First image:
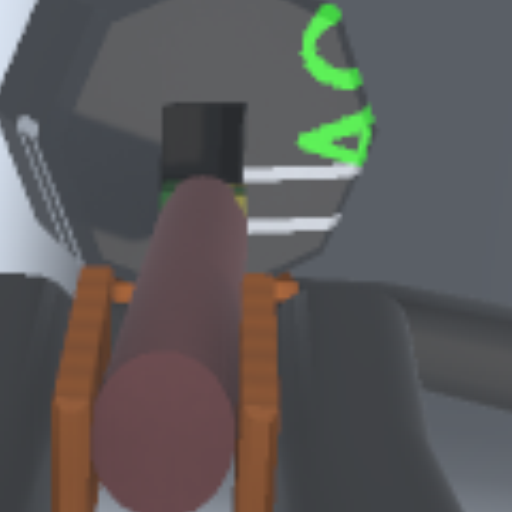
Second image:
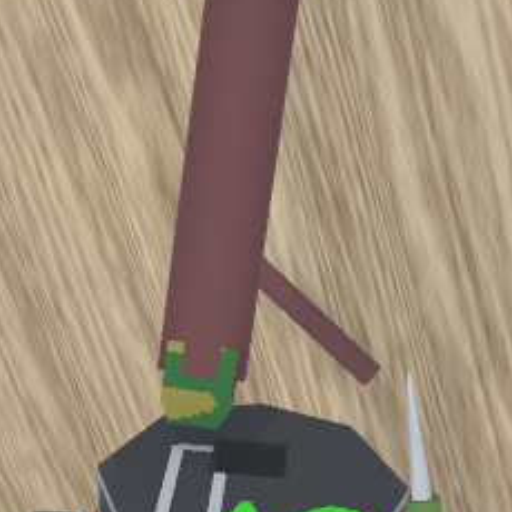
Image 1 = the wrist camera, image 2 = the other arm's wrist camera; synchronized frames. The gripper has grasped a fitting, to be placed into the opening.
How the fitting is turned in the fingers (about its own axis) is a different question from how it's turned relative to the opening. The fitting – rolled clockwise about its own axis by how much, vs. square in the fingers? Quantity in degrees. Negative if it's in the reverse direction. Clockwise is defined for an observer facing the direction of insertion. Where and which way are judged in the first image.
0
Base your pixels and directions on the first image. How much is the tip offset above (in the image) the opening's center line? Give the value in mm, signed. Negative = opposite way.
-5.6
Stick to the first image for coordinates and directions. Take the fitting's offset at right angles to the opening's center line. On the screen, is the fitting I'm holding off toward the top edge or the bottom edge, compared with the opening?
bottom
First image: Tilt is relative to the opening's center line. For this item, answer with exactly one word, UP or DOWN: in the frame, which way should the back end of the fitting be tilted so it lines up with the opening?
DOWN
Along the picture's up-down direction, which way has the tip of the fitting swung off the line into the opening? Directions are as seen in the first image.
Downward
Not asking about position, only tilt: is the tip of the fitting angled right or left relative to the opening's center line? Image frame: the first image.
right
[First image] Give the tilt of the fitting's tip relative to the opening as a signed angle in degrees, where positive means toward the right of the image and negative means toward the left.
+22°
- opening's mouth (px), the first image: [203, 146]
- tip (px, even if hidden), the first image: [204, 219]
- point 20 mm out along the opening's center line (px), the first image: [295, 201]
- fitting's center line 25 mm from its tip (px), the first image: [193, 278]
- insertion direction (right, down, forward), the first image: [-0.37, -0.25, 0.90]
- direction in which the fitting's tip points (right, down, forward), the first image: [0.01, -0.17, 0.99]
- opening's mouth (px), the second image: [249, 456]
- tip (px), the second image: [194, 424]
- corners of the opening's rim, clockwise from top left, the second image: [217, 438], [285, 443], [283, 476], [211, 471]
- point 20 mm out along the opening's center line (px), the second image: [260, 265]
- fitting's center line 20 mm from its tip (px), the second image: [222, 222]
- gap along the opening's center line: 2.9 mm
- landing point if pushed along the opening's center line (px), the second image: [194, 449]
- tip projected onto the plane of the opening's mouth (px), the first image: [193, 211]
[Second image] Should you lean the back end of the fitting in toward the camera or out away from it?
toward
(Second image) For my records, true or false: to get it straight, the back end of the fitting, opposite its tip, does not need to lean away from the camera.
True
